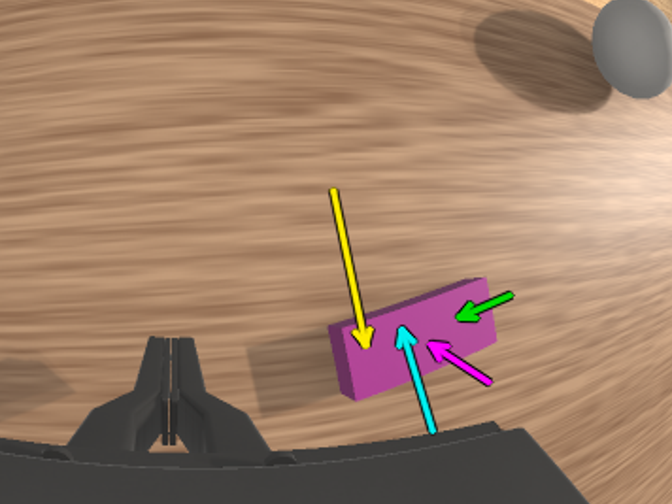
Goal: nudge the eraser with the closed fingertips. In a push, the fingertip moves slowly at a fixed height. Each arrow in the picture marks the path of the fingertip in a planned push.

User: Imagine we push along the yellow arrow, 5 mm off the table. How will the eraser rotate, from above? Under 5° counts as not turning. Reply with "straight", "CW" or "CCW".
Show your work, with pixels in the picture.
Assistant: The push goes from [333, 190] to [365, 345].
In the picture, it goes mostly down.
The center of mass is at [418, 335].
The push's line passes left of the center of mass.
Pushing down, left of the center of mass, turns it counterclockwise.
Answer: CCW
